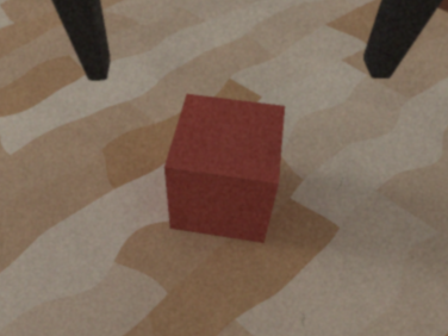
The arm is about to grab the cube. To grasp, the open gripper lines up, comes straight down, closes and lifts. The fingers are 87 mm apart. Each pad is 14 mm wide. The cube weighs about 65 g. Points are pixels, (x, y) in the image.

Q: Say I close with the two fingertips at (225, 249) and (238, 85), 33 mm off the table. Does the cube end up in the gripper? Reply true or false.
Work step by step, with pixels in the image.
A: Way in: clear.
The fingers overlap it by 9 mm from their tips.
Width at the pads: 41 mm
Once gripped, the pads press on it head-on.
Weight: about 65 g
Center of mass: (225, 169), 3 mm horizontally from the middle of where it's gripped
The pads can hold that.
Answer: true
